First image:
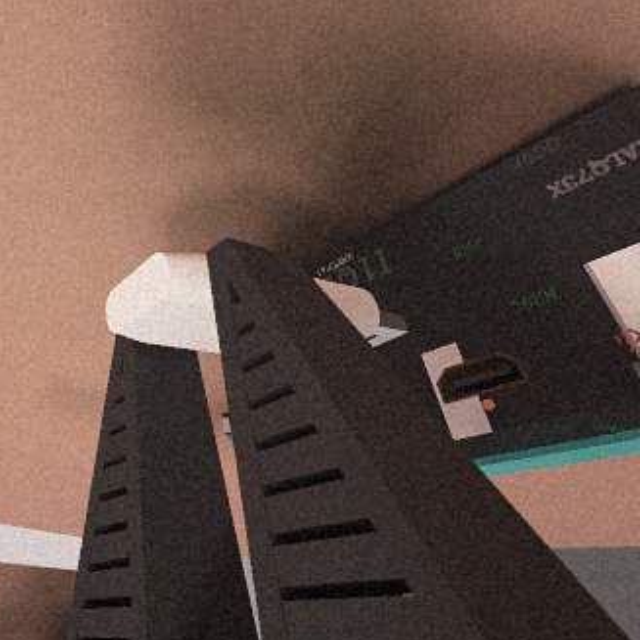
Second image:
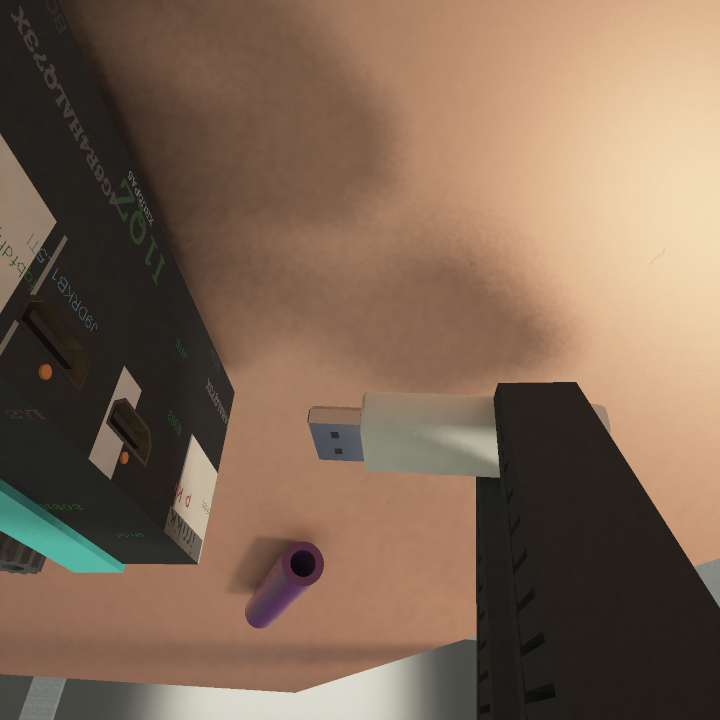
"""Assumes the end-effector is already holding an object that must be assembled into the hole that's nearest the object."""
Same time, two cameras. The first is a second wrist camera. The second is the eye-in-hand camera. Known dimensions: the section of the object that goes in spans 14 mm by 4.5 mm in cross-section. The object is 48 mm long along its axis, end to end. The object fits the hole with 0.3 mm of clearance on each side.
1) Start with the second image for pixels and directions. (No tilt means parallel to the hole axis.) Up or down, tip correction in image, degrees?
Down 3°

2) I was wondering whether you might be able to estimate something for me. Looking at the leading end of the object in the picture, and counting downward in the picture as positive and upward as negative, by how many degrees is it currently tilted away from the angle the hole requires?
-3°

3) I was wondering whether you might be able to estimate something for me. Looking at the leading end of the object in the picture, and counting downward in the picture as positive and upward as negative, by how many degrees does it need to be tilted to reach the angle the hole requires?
+3°

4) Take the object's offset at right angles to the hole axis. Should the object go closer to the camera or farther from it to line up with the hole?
Closer

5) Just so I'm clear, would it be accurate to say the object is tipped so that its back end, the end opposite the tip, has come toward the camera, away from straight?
Yes
